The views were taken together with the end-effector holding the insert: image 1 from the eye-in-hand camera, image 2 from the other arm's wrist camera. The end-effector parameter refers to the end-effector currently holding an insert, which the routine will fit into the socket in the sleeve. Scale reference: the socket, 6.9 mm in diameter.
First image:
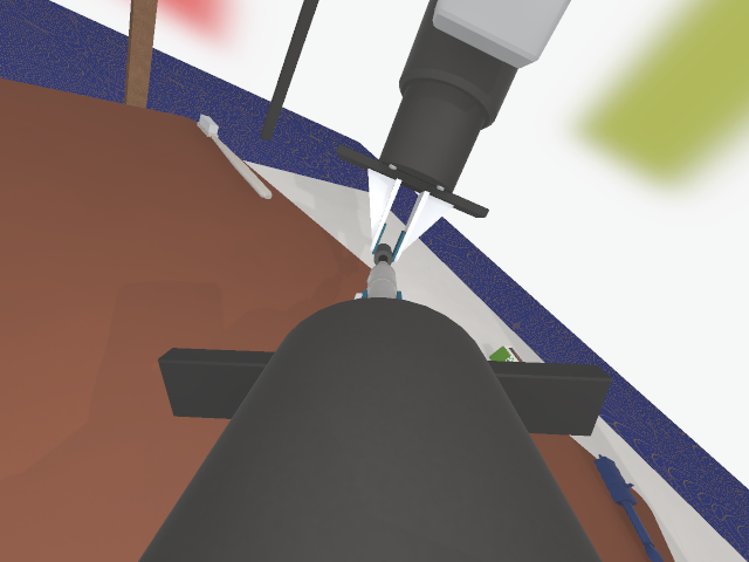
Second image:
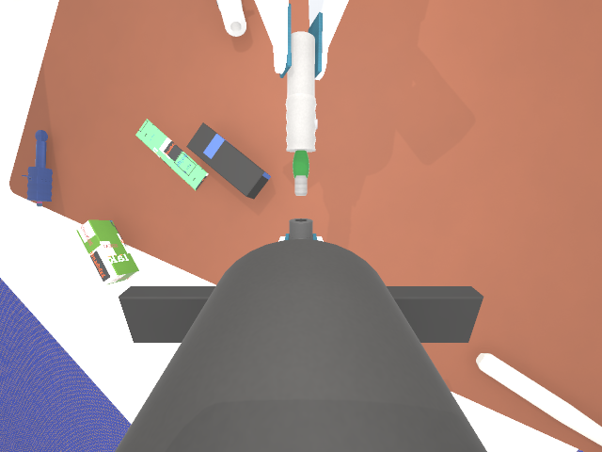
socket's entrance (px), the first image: (383, 259)
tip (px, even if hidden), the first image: (382, 265)
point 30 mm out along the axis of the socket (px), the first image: (382, 273)
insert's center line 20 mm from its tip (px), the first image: (382, 274)
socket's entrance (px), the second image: (301, 220)
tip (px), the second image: (300, 195)
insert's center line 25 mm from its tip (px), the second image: (301, 145)
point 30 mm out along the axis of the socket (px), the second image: (301, 161)
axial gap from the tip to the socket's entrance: 13.1 mm
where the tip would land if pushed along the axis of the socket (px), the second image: (300, 220)
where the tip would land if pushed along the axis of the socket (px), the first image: (383, 259)
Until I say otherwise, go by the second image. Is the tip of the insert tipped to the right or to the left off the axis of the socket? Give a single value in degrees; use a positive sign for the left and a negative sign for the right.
0
